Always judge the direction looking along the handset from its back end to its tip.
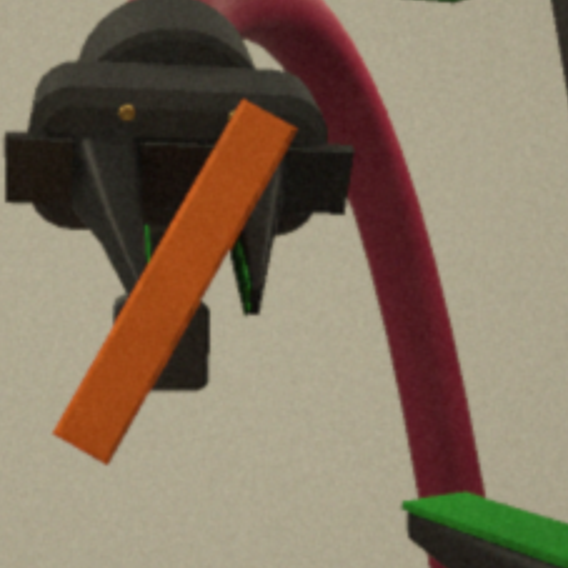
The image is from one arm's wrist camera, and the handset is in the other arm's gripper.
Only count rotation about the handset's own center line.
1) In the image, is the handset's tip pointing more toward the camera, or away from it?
toward
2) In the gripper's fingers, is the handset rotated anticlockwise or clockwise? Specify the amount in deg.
28° anticlockwise
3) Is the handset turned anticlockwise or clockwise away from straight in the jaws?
anticlockwise
